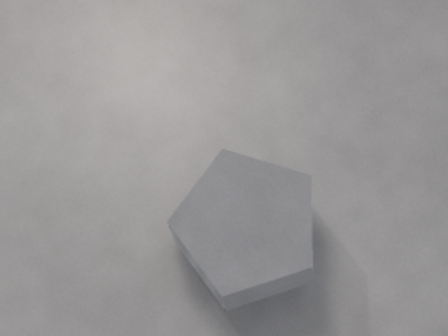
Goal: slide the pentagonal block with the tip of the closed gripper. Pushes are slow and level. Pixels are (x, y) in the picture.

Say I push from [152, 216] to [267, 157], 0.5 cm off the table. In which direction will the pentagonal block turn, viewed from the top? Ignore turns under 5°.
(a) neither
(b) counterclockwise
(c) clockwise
c
